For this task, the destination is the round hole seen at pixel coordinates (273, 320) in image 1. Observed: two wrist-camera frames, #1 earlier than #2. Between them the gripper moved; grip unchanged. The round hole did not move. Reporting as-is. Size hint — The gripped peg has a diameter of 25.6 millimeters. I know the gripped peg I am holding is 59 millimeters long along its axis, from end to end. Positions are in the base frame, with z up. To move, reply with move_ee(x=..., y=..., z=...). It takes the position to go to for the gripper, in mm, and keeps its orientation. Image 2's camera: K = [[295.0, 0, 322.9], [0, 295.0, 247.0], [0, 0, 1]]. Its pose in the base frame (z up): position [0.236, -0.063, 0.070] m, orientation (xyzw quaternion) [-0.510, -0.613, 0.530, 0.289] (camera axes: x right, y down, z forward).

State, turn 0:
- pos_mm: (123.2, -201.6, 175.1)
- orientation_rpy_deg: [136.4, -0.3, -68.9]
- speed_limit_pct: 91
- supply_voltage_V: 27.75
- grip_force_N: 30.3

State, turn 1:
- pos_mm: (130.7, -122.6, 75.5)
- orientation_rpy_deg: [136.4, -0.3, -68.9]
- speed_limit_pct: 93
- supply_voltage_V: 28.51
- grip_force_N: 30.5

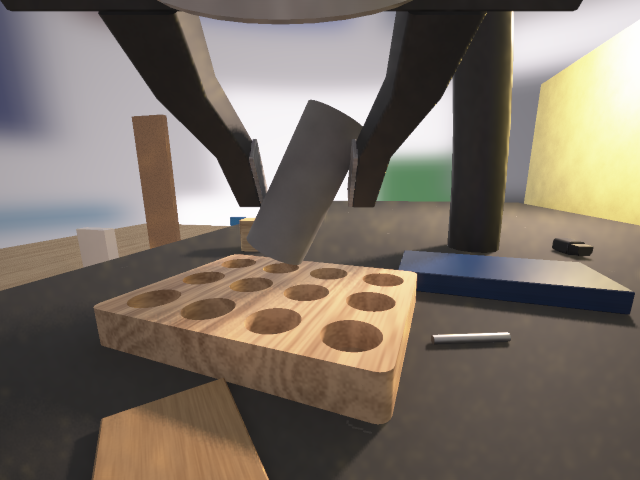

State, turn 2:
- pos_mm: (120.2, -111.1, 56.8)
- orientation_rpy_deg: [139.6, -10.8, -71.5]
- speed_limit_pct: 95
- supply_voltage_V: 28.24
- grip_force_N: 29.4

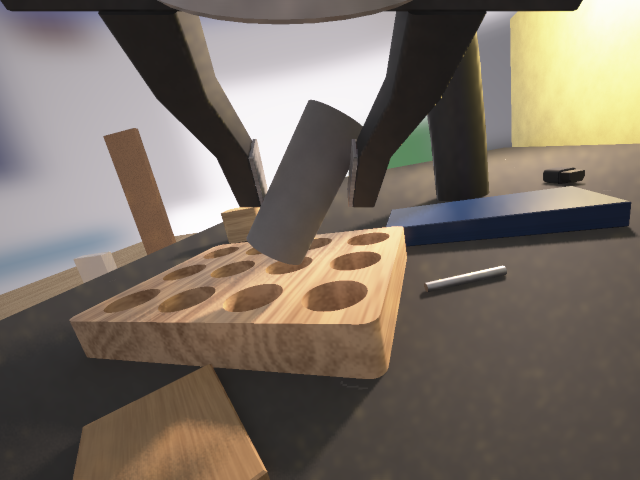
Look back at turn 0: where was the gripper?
(123.2, -201.6, 175.1)
